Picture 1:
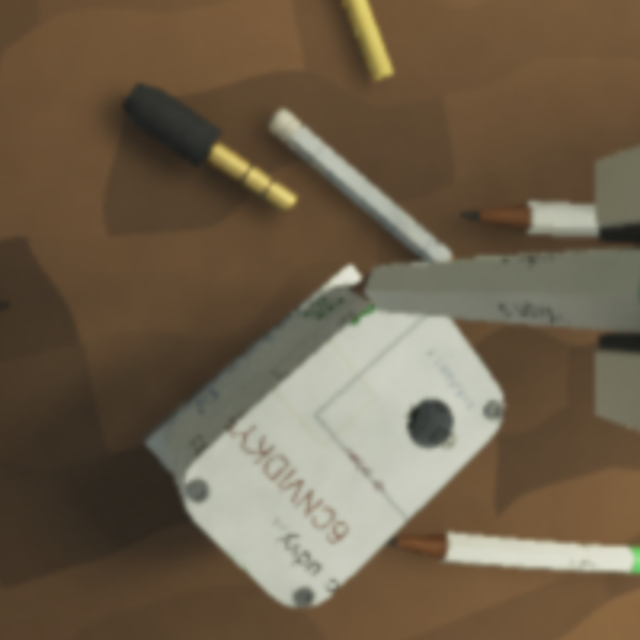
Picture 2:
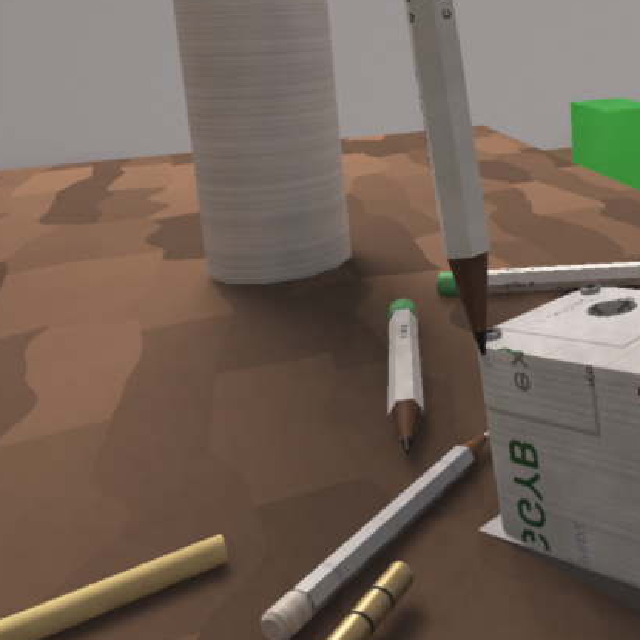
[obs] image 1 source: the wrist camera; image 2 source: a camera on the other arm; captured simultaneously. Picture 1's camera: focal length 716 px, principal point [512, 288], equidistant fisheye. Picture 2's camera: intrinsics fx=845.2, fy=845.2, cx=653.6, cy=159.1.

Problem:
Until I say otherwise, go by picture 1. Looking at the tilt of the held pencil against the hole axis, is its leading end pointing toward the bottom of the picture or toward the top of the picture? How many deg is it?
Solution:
Down, 1°

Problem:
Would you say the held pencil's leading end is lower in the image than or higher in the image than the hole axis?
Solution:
Higher

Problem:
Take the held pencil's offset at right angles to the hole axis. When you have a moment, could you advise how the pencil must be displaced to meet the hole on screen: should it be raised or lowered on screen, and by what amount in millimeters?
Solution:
Lowered, 27.4 mm

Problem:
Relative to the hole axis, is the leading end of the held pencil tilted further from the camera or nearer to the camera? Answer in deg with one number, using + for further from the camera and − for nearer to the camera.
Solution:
0

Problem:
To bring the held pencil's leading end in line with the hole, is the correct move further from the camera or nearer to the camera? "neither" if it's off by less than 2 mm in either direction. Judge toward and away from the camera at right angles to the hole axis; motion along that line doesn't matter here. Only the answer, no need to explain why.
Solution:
Further

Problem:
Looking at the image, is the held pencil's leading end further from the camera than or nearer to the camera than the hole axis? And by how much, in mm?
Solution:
Nearer, 30.9 mm

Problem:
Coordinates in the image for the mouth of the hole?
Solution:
[430, 423]

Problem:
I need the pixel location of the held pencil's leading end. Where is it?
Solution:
[350, 288]

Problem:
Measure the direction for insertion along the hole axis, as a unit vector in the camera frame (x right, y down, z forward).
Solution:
[-0.53, -0.01, 0.85]

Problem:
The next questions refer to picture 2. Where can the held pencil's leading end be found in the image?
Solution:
[483, 354]

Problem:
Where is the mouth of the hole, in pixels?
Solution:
[612, 307]

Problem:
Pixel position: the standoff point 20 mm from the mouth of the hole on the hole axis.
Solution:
[603, 233]

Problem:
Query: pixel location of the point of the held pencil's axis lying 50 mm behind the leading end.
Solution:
[449, 136]

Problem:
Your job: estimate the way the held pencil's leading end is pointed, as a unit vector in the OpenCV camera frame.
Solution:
[0.12, 0.98, 0.13]

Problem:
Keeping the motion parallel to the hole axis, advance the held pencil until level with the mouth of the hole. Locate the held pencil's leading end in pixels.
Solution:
[484, 361]

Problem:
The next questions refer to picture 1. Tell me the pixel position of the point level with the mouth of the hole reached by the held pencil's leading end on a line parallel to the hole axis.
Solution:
[348, 287]

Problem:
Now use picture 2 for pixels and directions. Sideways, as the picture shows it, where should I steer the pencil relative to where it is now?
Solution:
Further right
